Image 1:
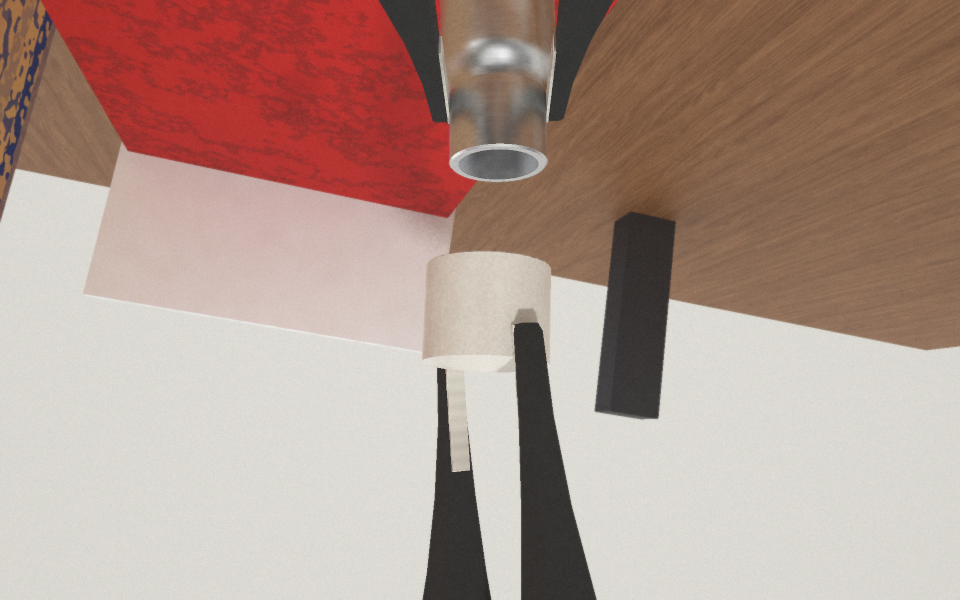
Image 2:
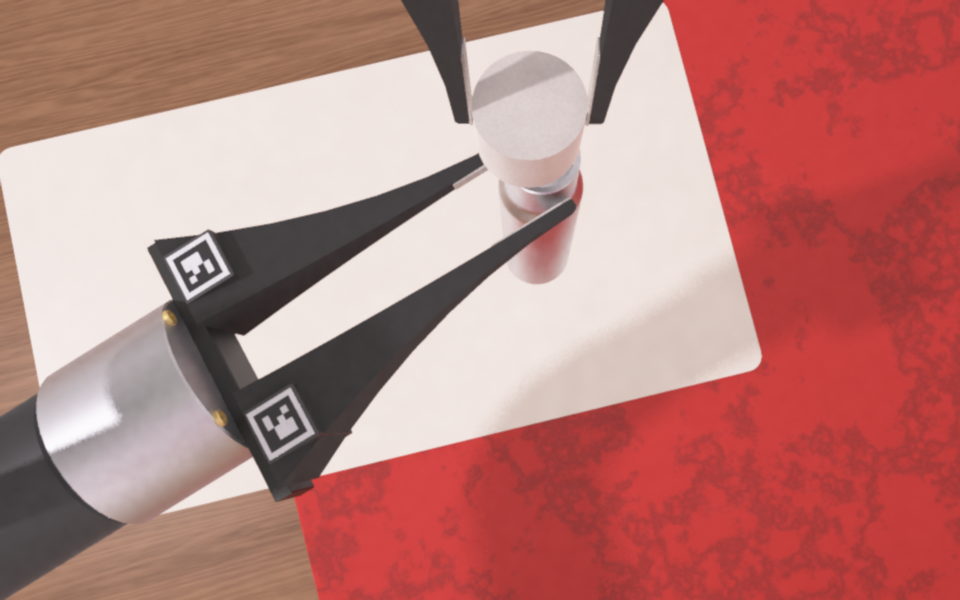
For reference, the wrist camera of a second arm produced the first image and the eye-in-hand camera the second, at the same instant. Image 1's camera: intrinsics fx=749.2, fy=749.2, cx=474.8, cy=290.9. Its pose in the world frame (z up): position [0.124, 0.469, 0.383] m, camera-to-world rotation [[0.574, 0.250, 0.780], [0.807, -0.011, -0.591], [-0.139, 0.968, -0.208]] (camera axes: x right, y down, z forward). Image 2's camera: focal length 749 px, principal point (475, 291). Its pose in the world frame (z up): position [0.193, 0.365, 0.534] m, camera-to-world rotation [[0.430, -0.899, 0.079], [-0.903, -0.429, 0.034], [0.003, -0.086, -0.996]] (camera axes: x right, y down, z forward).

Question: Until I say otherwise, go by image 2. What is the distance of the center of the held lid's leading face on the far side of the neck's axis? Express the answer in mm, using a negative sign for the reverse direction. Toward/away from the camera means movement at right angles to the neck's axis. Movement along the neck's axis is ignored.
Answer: -5

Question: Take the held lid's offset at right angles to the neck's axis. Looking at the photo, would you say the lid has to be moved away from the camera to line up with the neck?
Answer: Yes

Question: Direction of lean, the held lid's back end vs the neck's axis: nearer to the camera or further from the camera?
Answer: nearer

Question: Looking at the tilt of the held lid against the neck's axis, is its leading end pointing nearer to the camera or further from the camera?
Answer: further
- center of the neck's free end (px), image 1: (498, 165)
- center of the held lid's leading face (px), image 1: (488, 267)
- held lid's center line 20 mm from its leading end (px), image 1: (485, 359)
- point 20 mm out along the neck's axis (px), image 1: (499, 248)
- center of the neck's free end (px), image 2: (542, 157)
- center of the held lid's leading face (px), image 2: (528, 138)
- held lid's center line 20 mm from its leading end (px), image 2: (529, 106)
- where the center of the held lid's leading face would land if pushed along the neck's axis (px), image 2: (528, 174)
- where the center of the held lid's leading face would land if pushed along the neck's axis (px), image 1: (488, 154)

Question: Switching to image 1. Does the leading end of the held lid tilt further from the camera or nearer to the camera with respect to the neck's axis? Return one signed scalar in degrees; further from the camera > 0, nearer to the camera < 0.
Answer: 1

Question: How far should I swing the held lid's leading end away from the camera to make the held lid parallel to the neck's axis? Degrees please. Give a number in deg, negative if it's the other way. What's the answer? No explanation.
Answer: -1

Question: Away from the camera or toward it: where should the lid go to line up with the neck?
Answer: Away from it

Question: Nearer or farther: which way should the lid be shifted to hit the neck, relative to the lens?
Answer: Farther

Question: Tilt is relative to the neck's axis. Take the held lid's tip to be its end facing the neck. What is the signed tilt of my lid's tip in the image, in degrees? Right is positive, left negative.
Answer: 2°
